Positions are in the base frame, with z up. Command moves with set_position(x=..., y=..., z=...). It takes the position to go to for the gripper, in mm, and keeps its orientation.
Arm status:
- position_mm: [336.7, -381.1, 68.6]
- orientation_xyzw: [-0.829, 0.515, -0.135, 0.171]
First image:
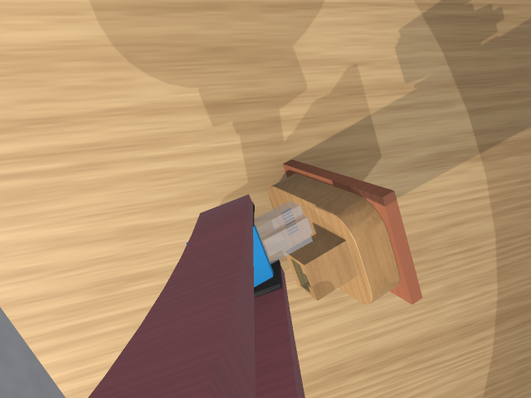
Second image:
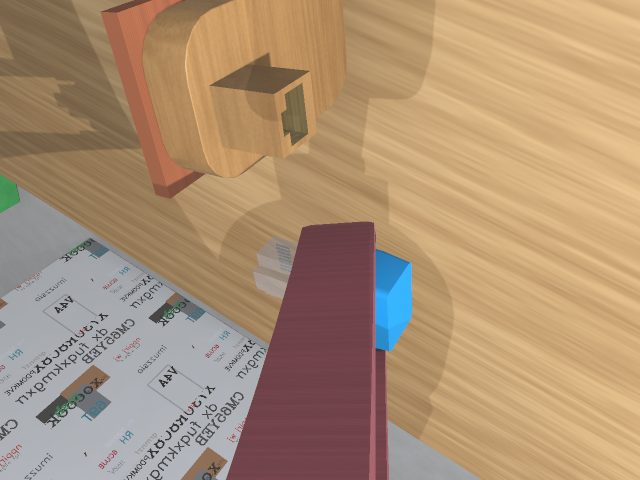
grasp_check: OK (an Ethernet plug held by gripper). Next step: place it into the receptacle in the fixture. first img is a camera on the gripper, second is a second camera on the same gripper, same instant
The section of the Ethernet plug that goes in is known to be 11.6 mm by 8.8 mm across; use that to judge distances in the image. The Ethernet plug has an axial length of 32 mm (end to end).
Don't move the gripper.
set_position(x=336.7, y=-381.1, z=68.6)
